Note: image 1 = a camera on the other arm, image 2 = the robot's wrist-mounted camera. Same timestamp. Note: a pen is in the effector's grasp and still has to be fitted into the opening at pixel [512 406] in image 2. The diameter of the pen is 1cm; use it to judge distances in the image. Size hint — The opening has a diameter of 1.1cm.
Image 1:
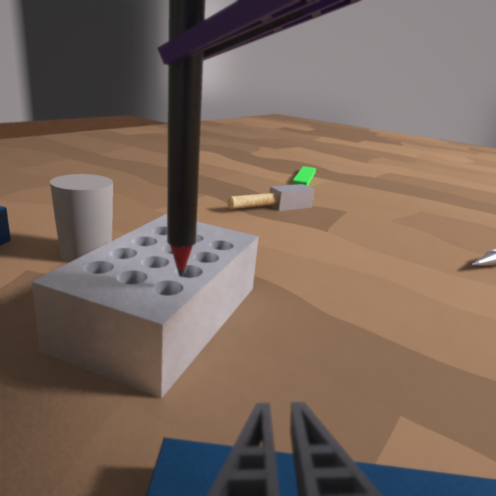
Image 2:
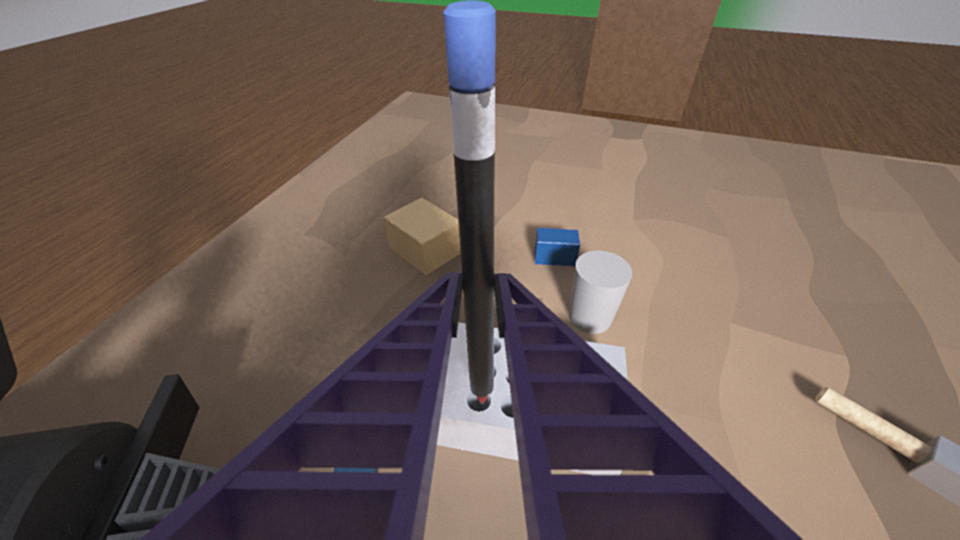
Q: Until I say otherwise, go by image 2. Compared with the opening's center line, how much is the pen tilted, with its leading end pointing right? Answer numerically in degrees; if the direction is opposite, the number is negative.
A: 1

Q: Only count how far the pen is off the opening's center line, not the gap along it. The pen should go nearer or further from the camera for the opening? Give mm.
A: Further, 2.5 mm.

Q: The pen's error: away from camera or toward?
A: Toward the camera.
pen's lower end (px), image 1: [180, 276]
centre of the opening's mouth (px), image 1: [188, 271]
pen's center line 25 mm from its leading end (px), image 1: [182, 210]
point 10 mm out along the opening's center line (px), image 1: [189, 248]
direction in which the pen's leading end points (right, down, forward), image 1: [-0.09, 0.91, 0.41]
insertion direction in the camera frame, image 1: [-0.10, 0.92, 0.39]
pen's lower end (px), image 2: [482, 403]
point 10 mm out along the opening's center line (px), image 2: [514, 394]
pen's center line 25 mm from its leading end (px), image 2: [481, 371]
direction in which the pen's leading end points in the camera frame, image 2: [0.02, 0.73, 0.68]
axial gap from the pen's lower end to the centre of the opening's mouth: 4.7 mm
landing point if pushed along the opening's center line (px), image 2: [482, 408]
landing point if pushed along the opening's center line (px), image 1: [180, 287]

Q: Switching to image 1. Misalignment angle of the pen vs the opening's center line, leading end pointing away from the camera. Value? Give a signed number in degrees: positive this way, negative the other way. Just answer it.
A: 1

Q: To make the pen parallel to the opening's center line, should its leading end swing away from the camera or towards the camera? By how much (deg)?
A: 1° towards
